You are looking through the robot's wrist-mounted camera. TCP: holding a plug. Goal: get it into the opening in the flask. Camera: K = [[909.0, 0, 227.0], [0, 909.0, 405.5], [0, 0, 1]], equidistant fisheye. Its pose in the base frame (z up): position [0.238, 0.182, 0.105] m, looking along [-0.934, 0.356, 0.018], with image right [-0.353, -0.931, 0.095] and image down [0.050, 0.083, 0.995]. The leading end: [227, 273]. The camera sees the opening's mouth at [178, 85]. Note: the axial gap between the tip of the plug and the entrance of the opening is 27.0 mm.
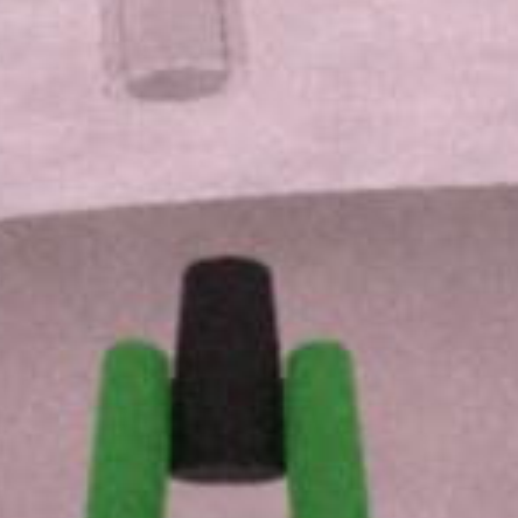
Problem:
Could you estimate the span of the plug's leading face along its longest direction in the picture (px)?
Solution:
88

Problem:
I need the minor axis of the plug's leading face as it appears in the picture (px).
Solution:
34

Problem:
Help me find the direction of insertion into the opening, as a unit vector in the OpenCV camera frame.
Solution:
[-0.10, -1.00, -0.02]

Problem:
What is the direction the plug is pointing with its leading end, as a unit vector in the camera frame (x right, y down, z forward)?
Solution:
[0.00, -0.97, 0.25]

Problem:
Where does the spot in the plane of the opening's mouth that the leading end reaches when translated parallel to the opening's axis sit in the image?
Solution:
[208, 77]

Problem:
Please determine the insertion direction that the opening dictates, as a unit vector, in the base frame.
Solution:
[0.00, 0.00, -1.00]

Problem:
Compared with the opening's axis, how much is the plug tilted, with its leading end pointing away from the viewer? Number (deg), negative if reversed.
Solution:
15

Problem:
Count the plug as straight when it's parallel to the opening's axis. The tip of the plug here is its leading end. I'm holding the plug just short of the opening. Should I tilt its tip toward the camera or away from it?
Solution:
Toward the camera.

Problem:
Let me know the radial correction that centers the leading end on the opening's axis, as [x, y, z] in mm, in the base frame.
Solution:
[-0.6, 4.7, 0.0]

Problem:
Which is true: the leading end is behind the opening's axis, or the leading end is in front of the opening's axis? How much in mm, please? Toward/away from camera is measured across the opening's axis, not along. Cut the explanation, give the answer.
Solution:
2.3 mm in front

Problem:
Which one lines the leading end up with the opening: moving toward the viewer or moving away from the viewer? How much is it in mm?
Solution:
2.3 mm away
